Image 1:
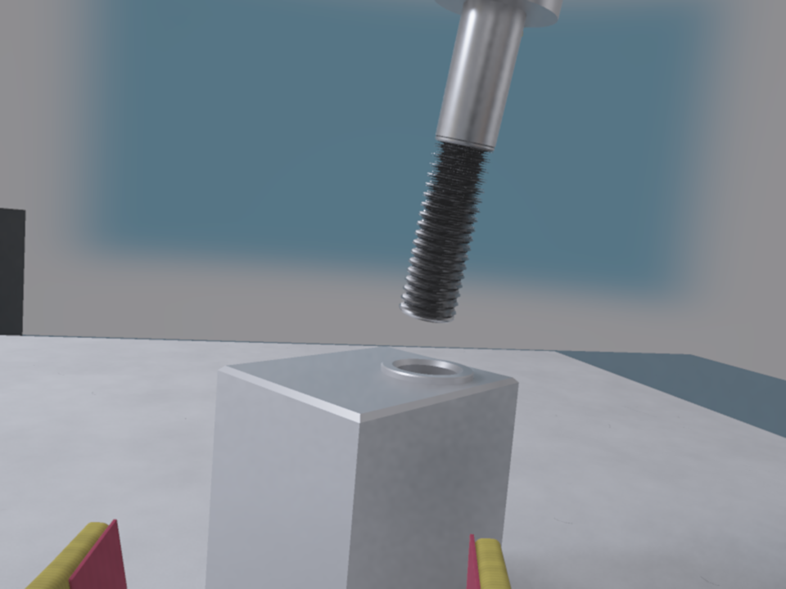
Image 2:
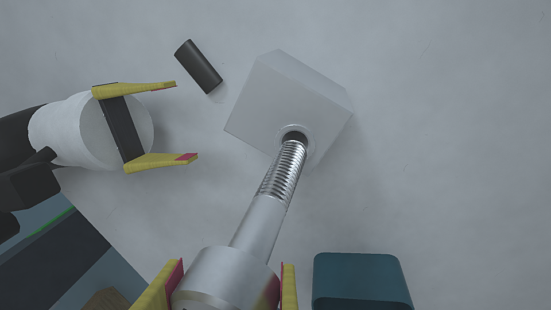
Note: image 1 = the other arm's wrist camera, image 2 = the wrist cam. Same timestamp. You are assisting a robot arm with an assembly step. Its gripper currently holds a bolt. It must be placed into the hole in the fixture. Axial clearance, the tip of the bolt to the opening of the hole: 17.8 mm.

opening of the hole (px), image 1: (427, 366)
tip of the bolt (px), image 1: (426, 314)
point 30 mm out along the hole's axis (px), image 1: (435, 279)
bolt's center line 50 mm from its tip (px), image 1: (459, 167)
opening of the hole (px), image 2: (294, 144)
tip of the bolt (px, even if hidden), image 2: (294, 151)
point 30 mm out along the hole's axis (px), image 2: (289, 161)
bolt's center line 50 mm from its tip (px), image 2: (272, 198)
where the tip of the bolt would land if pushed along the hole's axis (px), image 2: (296, 141)
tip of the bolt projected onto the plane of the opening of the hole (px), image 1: (421, 364)
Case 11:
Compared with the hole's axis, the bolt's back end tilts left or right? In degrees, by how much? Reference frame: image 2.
left, 5 degrees
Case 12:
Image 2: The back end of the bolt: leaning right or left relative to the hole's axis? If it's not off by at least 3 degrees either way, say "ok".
left
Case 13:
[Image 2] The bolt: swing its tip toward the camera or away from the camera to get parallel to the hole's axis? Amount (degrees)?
away, 10 degrees
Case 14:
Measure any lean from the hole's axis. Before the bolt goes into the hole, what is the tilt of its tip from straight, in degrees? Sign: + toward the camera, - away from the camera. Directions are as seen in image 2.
+10°
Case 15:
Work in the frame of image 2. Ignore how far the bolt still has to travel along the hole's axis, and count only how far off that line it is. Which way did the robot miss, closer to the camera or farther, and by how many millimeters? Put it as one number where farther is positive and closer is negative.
-2.5 mm
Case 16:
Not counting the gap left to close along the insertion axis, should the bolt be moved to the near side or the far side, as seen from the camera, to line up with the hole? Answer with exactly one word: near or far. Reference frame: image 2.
far
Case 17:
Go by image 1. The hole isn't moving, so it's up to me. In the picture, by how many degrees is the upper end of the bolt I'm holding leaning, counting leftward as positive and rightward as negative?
-7°
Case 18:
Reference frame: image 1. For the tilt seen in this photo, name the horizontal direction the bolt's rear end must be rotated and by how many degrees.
Left, 7°
